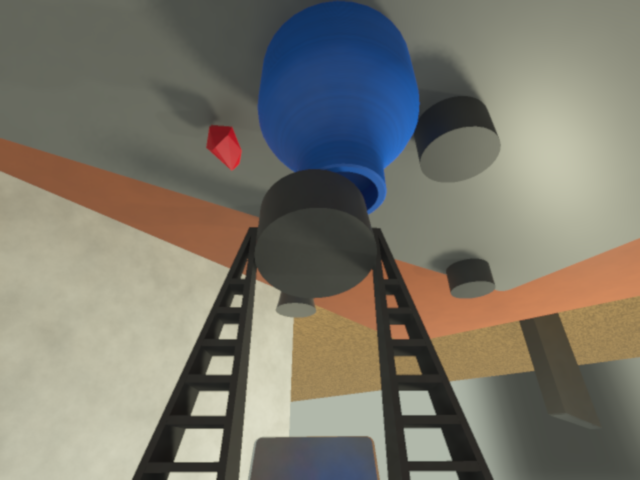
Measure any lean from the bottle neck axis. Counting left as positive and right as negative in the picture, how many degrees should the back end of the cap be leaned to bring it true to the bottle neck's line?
3°
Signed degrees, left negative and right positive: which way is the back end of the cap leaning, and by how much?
+3°
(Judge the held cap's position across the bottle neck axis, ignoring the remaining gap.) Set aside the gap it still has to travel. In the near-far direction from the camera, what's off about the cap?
It's too far from the camera.
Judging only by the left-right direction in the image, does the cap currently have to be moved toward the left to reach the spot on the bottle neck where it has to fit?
No
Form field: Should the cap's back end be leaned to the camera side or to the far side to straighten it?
The back end should be leaned 18° to the far side.
